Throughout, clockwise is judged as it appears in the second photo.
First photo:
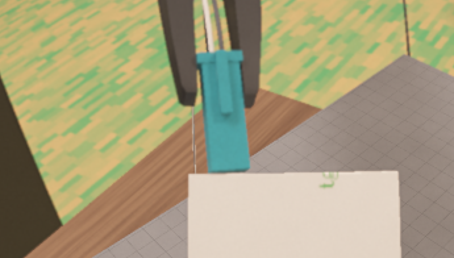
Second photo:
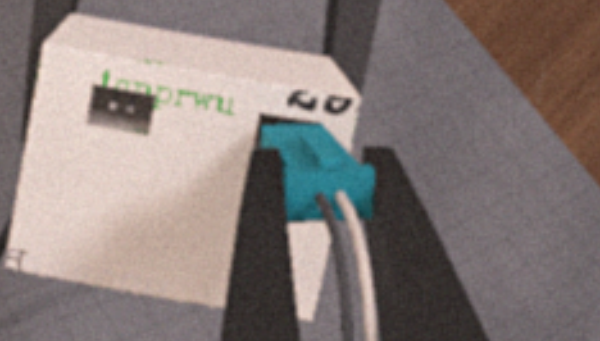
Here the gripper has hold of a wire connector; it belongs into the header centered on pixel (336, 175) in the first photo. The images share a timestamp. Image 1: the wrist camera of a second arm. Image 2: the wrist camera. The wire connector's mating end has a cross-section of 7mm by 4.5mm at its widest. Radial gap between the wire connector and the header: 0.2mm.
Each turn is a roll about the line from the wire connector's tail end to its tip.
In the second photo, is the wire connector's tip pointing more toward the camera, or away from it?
away
